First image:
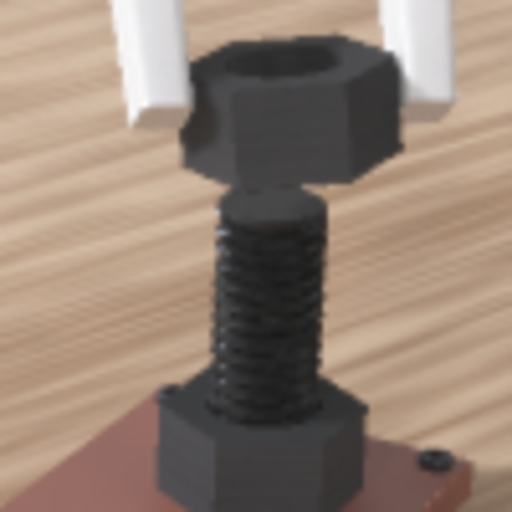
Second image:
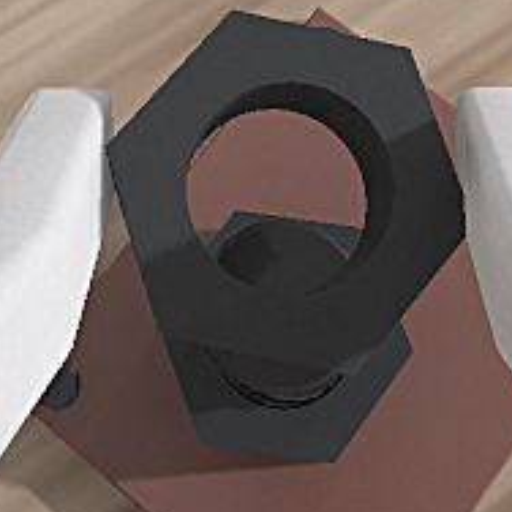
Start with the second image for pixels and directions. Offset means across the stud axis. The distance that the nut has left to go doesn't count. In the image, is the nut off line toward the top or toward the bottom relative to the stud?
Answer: Toward the top
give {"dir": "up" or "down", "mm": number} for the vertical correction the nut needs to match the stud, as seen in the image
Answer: {"dir": "down", "mm": 9.8}
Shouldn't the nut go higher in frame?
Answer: No
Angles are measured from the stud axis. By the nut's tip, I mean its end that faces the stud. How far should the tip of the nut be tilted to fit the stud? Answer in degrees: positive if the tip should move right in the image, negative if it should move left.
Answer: +6°
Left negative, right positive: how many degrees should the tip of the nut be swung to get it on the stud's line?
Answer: 6°
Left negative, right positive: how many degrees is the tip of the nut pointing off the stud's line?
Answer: -6°
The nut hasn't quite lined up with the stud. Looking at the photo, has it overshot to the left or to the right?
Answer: It has overshot to the left.
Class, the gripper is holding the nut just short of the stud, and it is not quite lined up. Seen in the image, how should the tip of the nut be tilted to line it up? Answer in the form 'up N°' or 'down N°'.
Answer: down 5°
